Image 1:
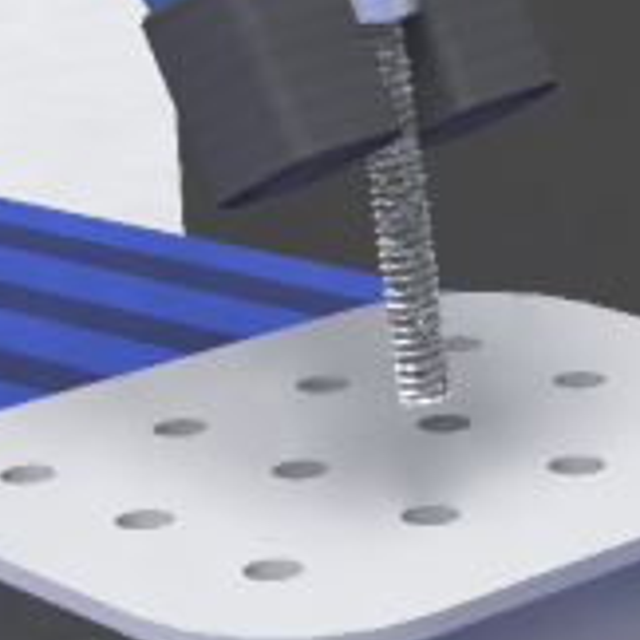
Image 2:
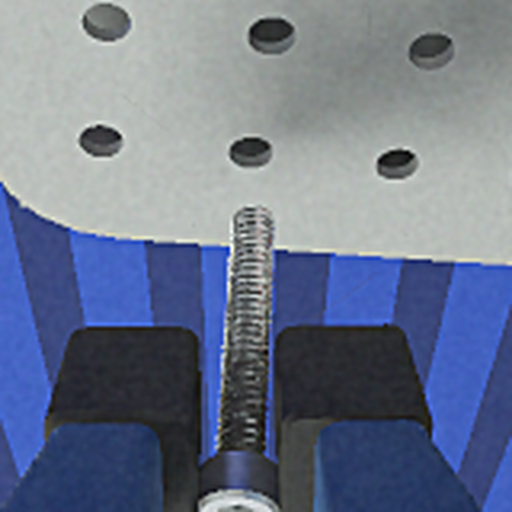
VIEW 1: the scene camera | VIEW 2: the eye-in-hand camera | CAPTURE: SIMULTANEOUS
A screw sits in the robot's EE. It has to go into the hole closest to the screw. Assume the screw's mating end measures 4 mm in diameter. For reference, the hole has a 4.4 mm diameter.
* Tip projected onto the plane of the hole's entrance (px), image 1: (430, 514)
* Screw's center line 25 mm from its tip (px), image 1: (380, 54)
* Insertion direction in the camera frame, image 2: [0.00, -0.73, 0.69]
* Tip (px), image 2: (253, 219)
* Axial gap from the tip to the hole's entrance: 8.9 mm
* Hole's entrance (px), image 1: (430, 515)
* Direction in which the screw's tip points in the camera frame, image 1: [0.13, 0.93, 0.35]
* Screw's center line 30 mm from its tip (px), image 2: (238, 497)
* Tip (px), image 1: (426, 398)
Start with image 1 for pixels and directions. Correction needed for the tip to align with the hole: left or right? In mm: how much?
0.0 mm
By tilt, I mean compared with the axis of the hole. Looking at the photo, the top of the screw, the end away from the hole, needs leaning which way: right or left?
right
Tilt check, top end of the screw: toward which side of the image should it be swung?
Right
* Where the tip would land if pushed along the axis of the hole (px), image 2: (251, 152)
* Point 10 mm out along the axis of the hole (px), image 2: (252, 229)
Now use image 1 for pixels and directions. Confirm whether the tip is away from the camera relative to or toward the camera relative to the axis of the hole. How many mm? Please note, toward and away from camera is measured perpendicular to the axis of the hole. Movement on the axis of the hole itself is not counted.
Away, 0.1 mm
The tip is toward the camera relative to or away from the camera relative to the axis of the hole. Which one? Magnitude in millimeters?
Away, 0.1 mm
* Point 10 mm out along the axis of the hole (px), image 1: (426, 384)
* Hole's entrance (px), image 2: (251, 153)
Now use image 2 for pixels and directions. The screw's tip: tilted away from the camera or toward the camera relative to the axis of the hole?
Away
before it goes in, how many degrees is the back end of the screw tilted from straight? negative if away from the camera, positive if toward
+4°
